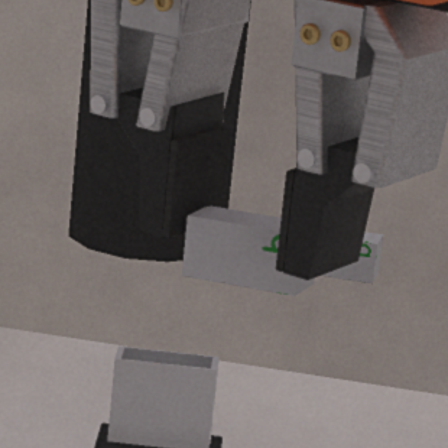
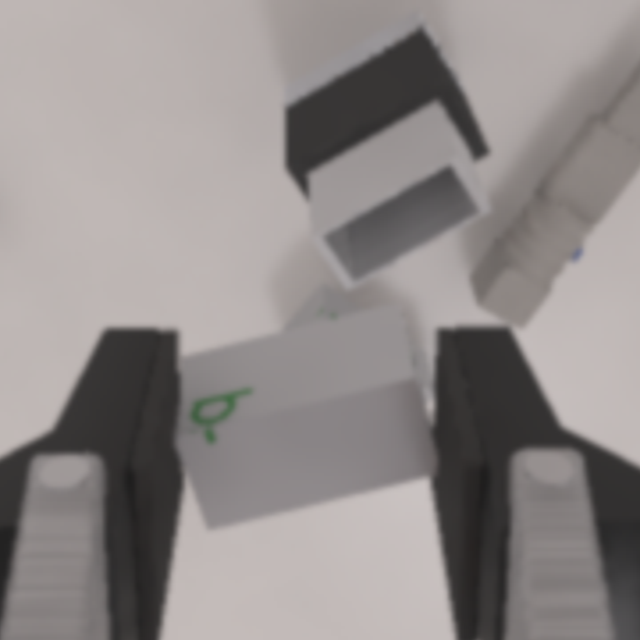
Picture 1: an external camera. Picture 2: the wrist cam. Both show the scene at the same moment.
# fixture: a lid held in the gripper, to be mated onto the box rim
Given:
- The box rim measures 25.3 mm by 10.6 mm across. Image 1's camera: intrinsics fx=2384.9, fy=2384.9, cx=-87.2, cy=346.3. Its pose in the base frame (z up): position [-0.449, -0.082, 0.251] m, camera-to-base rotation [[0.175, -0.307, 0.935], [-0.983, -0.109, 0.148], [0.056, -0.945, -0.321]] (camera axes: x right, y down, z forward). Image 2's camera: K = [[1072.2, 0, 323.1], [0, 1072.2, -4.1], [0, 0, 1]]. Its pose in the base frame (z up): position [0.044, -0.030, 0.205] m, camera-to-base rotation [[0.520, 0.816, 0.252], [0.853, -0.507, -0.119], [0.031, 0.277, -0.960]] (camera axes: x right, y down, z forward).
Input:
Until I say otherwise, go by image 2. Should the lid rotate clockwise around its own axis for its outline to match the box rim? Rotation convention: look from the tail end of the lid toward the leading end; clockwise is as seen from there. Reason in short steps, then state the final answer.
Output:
Across its leading end, its midline runs from (197, 398) to (411, 346)
Matched to the box rim, that would run from (211, 423) to (399, 320)
So it's rolled about 17° clockwise
Answer: No
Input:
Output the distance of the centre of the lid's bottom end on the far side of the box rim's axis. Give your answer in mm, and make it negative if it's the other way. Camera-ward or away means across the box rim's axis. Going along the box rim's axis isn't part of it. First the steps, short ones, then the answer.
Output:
Image 2: leading end at (304, 372), box rim at (401, 224)
Image 1: leading end at (247, 280), box rim at (167, 357)
Let g be the gap along the axis, d the offset away from image 2's camera, and s the offset to the right in image 2
s ≈ -15.8 mm
In image 2 it looks 16.3 mm out along the axis: 0.48 g + 0.87 d + 0.09 s = 16.3
In image 1 it looks 20.8 mm out along the axis: 0.95 g + 0.28 d + 0.15 s = 20.8
Solving: g = 22.0 mm, d = 8.3 mm
Answer: +8.3
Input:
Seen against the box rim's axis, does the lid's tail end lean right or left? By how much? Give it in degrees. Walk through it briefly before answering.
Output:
Leading end at (304, 372)
10 mm back along its center line: (307, 425)
If it were straight, that would be at (305, 422)
The difference has a component of 1.6 px right
At about 8.11 px/mm, that's 1.6 / 8.11 = 0.2 mm
Its tail end leans asin(0.2 / 10) = 1° that way, so its leading end points left
Answer: Right, 1 deg
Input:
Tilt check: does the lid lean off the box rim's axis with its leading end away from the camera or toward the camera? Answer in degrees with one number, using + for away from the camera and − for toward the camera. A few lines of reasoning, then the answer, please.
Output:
If it were straight, the lid would be seen about 35° from end-on
It's seen about 38° from end-on
Its tail end leans 38 - 35 = 3° away from the camera, so its leading end points toward the camera
Answer: -3
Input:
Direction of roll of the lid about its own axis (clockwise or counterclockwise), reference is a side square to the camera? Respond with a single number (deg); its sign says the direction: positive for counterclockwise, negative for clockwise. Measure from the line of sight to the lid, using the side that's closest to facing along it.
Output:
+12
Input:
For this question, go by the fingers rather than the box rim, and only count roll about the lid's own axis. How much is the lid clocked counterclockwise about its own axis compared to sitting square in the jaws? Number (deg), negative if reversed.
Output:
+14
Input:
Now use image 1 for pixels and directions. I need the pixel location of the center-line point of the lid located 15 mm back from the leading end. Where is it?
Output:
(254, 221)
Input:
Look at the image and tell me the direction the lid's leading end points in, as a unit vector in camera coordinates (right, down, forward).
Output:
[-0.07, 0.96, 0.28]
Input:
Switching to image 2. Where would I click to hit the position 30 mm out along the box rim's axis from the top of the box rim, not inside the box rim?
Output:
(426, 341)
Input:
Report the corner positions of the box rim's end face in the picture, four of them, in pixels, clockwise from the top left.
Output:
(310, 238), (457, 155), (492, 210), (347, 290)
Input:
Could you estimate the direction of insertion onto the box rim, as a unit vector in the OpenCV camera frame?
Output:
[-0.03, -0.28, 0.96]
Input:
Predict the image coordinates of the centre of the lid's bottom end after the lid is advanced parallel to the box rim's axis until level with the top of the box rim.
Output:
(302, 283)
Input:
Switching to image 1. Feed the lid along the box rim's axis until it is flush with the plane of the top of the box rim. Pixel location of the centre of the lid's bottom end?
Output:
(238, 364)
